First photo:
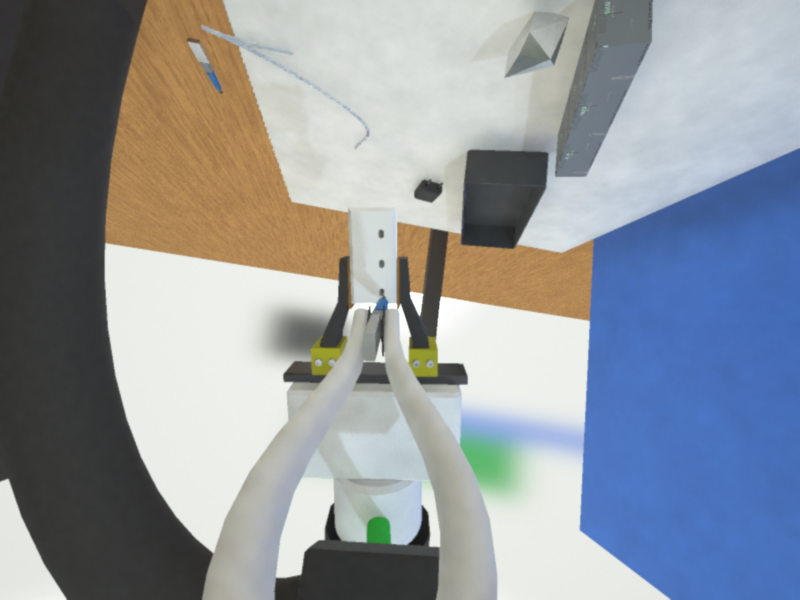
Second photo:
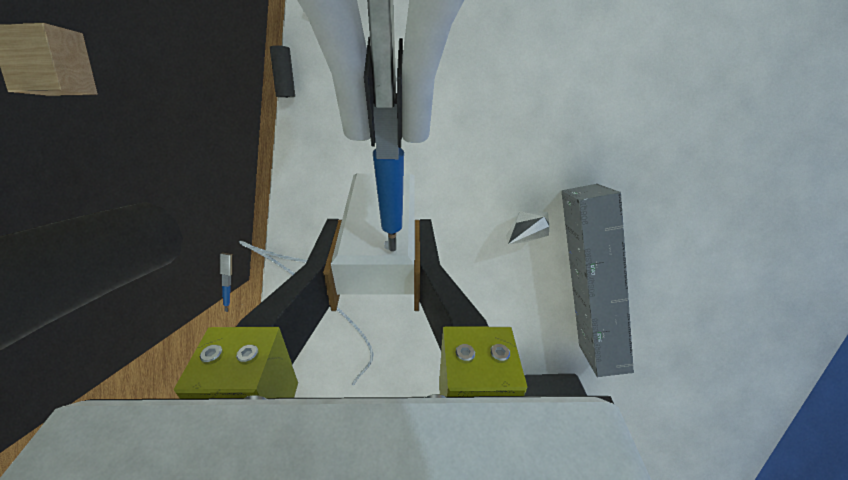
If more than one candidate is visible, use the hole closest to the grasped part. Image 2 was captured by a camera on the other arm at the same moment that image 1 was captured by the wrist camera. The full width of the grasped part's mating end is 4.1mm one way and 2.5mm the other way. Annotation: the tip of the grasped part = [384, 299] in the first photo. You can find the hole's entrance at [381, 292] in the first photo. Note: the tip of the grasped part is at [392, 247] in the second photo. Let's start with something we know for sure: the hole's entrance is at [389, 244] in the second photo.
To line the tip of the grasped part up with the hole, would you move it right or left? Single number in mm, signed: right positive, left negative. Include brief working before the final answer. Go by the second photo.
Tip at [392, 247], hole at [389, 244]
Gap along the axis ≈ 2.0 mm
Pushed straight in, it lands at [393, 252]
Its miss has a component of 3.2 px right
Scale that way ≈ 3.17 px/mm
Offset = 3.2 / 3.17 = 1.0 mm
=> -1.0

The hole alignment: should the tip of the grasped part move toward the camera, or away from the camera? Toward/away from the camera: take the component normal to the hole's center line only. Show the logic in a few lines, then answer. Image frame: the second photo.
The second photo: tip at [392, 247], hole at [389, 244]
The first photo: tip at [384, 299], hole at [381, 292]
Let g be the gap along the axis, d the offset away from the second photo's camera, and s the offset to the right in the second photo
s ≈ 1.0 mm
In the second photo it looks -0.9 mm out along the axis: 0.75 g + 0.66 d = -0.9
In the first photo it looks 3.3 mm out along the axis: 0.25 g - 0.88 d - 0.4 s = 3.3
Solving: g = 2.0 mm, d = -3.6 mm
=> Away
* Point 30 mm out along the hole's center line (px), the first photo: [376, 307]
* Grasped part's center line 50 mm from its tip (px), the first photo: [374, 330]
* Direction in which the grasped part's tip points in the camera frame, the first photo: [0.03, -0.26, 0.96]
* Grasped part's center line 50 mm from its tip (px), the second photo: [384, 77]
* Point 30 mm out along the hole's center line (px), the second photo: [384, 160]
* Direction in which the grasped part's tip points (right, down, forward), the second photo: [-0.02, 0.76, 0.65]
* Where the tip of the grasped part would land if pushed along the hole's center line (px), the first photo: [384, 298]

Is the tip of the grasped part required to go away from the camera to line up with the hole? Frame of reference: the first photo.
No

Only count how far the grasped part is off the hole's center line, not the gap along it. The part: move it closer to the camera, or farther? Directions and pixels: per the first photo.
Closer

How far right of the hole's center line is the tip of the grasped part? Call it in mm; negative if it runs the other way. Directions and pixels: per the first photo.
2.3

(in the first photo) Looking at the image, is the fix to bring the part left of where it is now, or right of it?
The fix is to bring it left.
